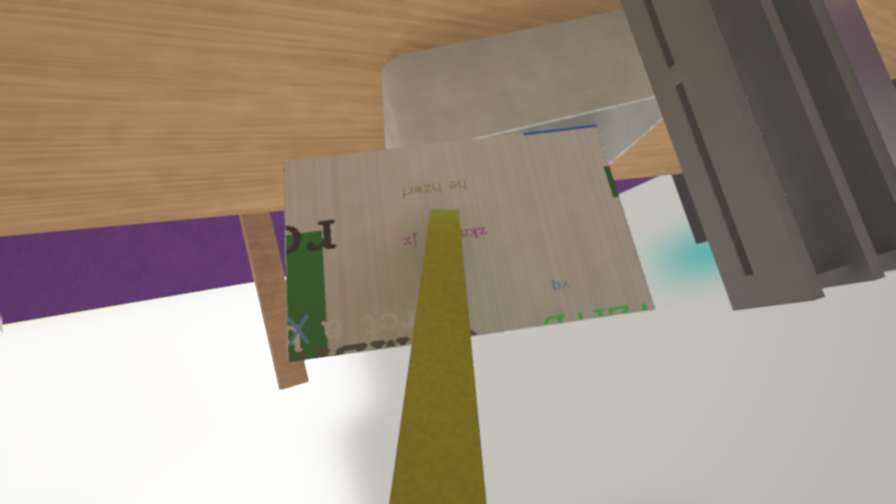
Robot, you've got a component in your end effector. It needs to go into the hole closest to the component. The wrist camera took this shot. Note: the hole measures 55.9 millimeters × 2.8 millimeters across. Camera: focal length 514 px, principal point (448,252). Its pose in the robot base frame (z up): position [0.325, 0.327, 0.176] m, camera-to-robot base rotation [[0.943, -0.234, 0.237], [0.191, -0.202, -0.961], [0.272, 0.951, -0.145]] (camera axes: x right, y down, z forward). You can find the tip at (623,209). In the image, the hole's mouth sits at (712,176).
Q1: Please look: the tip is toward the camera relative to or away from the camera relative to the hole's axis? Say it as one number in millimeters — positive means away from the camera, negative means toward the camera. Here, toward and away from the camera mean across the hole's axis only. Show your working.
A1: Tip at (623,209), hole at (712,176)
Gap along the axis ≈ 29.0 mm
Pushed straight in, it lands at (715,186)
Its miss has a component of 1.0 px toward the camera
Scale that way ≈ 2.8 px/mm
Offset = 1.0 / 2.8 = 0.4 mm
=> -0.4
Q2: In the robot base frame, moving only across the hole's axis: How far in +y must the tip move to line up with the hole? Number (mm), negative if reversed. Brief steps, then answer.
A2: Move down in the image ≈ -2.9 mm, along [0.00, -0.16, 0.99]
Move away from the camera ≈ 0.3 mm, along [0.00, -0.99, -0.16]
y: -2.9 × -0.16 + 0.3 × -0.99 = 0.2 mm
=> +0.2
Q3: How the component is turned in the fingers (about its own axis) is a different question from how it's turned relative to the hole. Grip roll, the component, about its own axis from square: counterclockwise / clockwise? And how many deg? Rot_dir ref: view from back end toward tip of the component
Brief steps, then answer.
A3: Across its tip, its midline runs from (597,129) to (653,304)
Square in the fingers, that would run from (590,154) to (666,283)
So it's rolled about 22° clockwise
=> clockwise, 22°
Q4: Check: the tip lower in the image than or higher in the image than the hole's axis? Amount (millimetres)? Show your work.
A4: Tip at (623,209), hole at (712,176)
Gap along the axis ≈ 29.0 mm
Pushed straight in, it lands at (715,186)
Its miss has a component of 10.9 px down in the image
Scale that way ≈ 3.69 px/mm
Offset = 10.9 / 3.69 = 3.0 mm
=> lower, 3.0 mm
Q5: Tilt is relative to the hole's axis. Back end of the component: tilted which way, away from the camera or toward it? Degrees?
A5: Away from the camera, 10°
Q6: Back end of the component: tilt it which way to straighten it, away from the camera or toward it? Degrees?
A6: Toward the camera, 10°
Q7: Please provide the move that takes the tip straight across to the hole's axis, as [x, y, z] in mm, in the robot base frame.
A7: [0.0, 0.1, -3.0]
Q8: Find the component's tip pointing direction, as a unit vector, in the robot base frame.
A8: [0.98, 0.16, 0.14]
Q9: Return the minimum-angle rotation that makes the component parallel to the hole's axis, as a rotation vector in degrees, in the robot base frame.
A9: [0, 8, -9]
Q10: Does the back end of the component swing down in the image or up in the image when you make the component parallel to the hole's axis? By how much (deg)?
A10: down, 6°
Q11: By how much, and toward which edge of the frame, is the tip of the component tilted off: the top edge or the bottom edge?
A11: 6° toward the bottom edge
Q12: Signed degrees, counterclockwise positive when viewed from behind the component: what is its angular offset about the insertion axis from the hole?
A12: +14
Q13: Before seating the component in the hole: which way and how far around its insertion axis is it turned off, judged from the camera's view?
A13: counterclockwise 14°
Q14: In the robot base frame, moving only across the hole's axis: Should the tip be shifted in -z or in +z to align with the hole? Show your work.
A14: Move down in the image ≈ -2.9 mm, along [0.00, -0.16, 0.99]
Move away from the camera ≈ 0.3 mm, along [0.00, -0.99, -0.16]
z: -2.9 × 0.99 + 0.3 × -0.16 = -2.9 mm
=> -z
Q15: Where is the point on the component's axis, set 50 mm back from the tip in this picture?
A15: (430,235)
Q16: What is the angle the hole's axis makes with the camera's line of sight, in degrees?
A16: 48°
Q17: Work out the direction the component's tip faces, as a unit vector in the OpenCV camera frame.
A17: [0.99, -0.13, 0.06]
